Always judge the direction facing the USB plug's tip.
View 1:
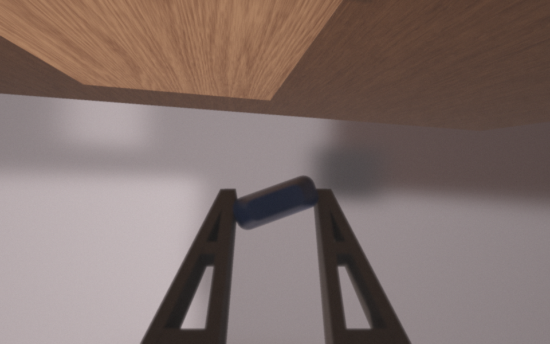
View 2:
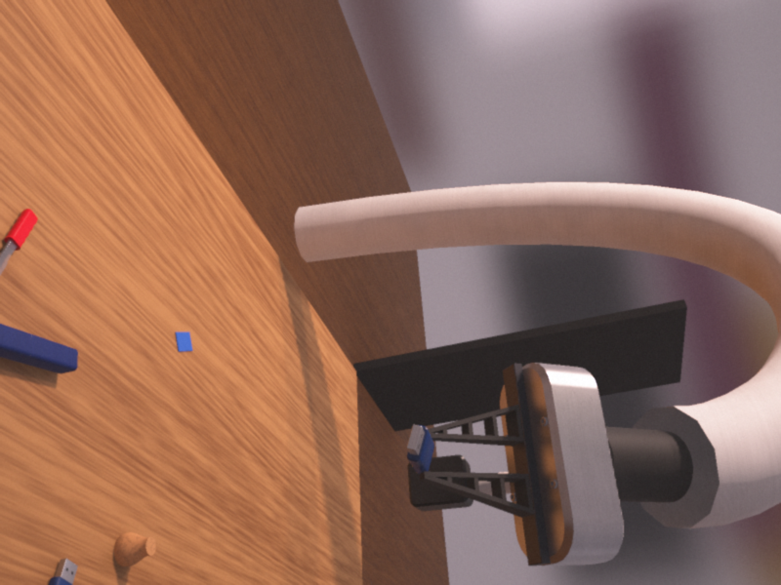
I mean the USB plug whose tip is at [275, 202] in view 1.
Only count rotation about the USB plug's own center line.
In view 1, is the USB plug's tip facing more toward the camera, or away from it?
Away

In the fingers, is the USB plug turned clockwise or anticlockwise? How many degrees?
20 deg clockwise

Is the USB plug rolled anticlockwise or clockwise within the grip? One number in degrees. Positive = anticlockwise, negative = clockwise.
-20
